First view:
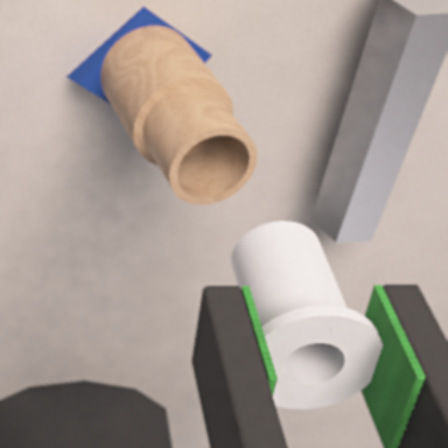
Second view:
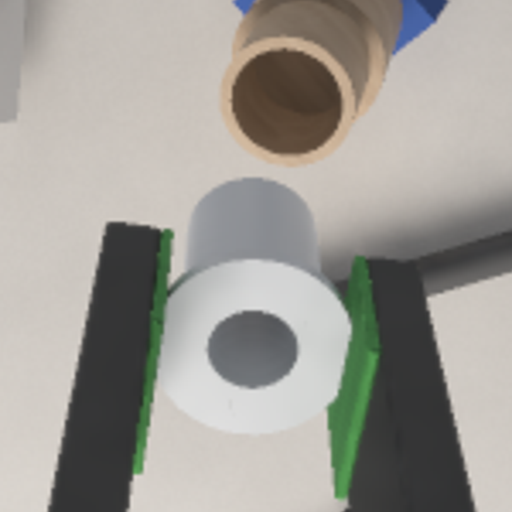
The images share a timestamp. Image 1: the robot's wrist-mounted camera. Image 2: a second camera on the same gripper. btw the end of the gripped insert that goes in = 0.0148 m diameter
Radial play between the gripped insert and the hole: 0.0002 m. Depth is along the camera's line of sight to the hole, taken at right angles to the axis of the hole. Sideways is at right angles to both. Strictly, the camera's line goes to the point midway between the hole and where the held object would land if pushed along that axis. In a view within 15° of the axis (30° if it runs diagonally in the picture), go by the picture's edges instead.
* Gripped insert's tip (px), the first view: (275, 255)
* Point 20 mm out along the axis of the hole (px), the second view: (257, 160)
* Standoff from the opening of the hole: 32.5 mm
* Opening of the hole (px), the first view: (213, 167)
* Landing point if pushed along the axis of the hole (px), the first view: (204, 152)
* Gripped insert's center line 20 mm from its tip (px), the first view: (305, 341)
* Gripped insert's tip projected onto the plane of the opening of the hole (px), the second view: (299, 133)
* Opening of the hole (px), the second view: (286, 103)
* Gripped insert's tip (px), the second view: (251, 236)
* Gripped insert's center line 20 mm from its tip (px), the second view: (252, 326)

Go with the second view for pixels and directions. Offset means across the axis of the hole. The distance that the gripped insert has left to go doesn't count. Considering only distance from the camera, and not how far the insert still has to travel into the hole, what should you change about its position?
Move it closer to the camera

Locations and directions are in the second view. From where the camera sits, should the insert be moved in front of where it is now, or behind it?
in front
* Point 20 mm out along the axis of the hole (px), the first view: (254, 227)
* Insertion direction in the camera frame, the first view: [-0.19, -0.58, 0.79]

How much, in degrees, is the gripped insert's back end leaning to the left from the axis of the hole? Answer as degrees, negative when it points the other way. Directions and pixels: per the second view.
-11

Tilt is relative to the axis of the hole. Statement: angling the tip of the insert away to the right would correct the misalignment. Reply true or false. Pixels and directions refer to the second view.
true

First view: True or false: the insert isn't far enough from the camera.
True

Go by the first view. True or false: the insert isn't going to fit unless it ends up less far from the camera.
False
